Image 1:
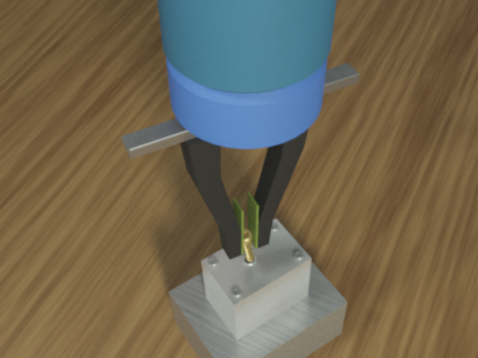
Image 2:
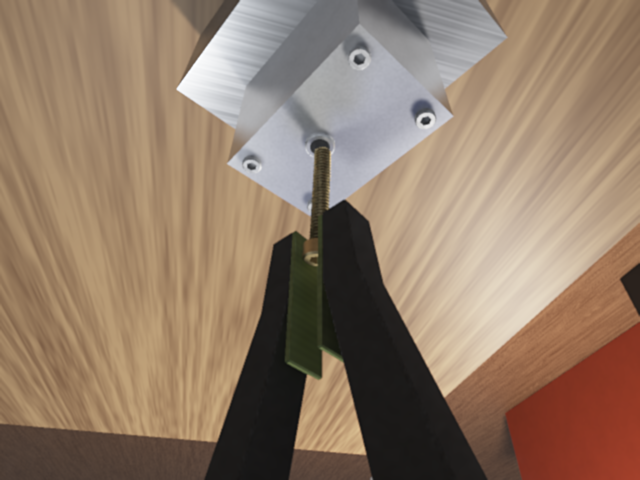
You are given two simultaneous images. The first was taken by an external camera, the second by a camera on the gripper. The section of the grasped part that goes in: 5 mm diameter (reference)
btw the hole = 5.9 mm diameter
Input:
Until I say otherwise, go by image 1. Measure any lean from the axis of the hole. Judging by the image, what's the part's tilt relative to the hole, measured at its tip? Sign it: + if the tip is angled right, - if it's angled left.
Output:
4°
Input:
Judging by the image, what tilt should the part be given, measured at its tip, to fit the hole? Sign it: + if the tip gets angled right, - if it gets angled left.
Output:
-4°
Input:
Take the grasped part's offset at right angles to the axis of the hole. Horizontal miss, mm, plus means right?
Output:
1 mm
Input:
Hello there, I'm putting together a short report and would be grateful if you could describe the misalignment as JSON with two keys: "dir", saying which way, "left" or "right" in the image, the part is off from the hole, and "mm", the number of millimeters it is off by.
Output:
{"dir": "right", "mm": 1}
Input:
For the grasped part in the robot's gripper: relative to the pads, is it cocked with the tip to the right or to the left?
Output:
right
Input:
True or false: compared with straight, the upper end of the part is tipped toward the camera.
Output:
True
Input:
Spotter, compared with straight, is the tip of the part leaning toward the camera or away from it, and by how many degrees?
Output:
Away from the camera, 11°
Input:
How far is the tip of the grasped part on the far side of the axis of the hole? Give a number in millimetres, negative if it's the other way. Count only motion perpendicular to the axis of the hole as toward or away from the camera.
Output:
-1
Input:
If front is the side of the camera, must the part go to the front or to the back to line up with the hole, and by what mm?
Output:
To the back, 1 mm.
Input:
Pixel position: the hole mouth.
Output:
(249, 258)
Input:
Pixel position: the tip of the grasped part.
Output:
(250, 258)
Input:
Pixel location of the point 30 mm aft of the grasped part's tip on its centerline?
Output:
(245, 238)
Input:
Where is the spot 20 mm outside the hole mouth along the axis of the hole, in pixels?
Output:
(248, 240)
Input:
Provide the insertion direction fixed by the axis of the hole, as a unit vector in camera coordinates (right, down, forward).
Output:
[0.03, 0.64, 0.76]
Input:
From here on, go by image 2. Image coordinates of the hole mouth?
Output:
(319, 147)
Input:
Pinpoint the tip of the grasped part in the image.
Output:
(322, 152)
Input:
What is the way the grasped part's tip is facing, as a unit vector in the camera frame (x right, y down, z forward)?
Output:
[0.04, -0.87, 0.50]
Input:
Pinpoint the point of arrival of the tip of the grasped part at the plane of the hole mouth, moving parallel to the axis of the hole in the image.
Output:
(322, 148)
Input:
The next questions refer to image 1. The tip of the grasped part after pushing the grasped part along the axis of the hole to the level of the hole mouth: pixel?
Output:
(250, 259)
